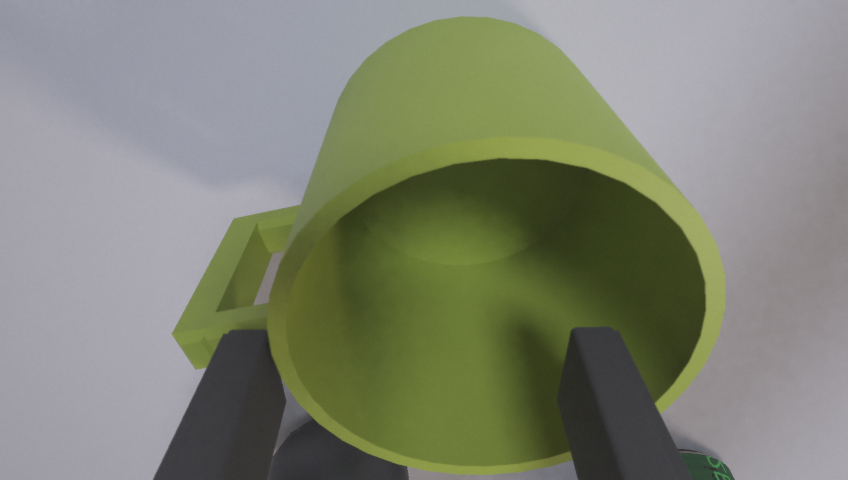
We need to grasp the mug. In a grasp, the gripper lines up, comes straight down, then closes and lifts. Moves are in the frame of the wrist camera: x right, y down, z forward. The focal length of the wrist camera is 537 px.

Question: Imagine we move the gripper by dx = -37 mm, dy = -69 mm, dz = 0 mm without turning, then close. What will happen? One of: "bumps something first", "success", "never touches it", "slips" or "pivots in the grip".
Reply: bumps something first

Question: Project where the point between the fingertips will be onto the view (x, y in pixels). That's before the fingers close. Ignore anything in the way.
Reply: (253, 57)

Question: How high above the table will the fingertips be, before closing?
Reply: 38 mm
